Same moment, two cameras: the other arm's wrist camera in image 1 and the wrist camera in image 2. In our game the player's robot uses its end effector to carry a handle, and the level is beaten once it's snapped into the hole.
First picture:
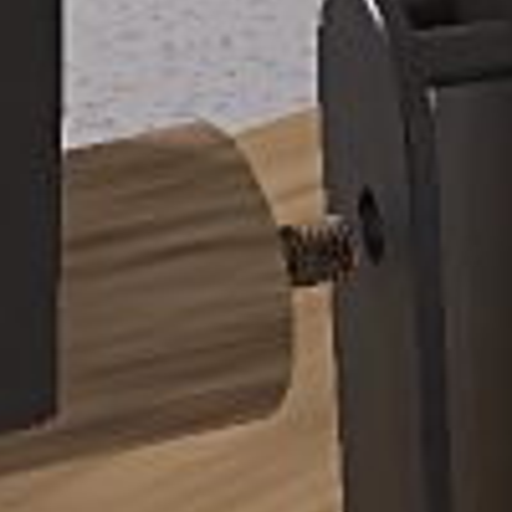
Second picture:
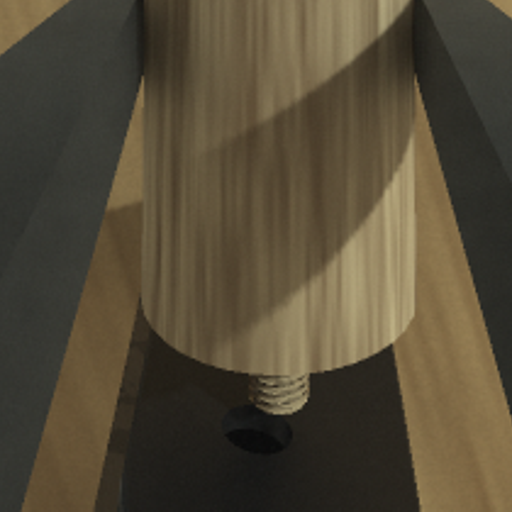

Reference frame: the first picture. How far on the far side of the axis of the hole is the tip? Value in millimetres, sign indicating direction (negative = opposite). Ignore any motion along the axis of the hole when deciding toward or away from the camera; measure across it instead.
+2.4
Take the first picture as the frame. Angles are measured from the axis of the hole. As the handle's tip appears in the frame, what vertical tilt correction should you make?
Tip tilted down
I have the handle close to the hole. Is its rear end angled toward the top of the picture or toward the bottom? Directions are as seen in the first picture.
Bottom
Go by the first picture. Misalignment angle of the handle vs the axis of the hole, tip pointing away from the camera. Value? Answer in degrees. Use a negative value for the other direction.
+10
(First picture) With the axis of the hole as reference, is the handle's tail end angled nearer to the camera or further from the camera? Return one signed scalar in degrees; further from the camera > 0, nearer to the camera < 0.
-10
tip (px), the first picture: (341, 245)
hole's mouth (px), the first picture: (371, 226)
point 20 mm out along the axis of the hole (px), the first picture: (149, 261)
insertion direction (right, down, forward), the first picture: [0.94, -0.16, 0.30]
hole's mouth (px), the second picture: (257, 428)
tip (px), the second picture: (279, 396)
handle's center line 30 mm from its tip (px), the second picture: (279, 102)
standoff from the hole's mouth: 2.3 mm
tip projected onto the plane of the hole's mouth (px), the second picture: (275, 417)
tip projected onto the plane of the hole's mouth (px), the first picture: (366, 241)
